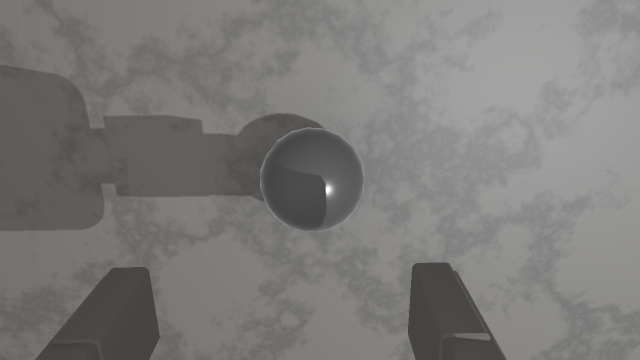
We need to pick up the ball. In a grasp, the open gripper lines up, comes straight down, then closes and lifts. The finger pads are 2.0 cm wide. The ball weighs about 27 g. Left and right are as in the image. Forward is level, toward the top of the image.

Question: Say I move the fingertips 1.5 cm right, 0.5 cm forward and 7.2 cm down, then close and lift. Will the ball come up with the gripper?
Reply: Yes

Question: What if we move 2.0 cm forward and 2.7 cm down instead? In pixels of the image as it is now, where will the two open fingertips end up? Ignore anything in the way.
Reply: (176, 196) and (396, 192)

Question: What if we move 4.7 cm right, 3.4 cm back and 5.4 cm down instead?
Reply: (326, 294) and (492, 291)
